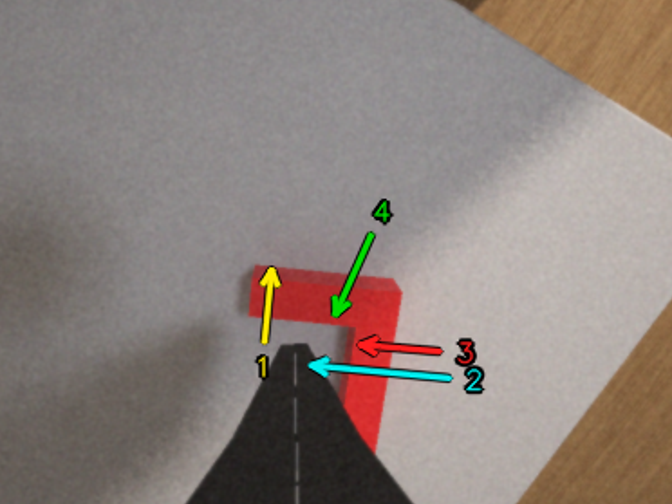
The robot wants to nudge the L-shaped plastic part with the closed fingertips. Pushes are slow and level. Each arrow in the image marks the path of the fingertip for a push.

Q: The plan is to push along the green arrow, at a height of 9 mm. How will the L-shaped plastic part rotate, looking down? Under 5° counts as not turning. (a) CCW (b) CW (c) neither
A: a
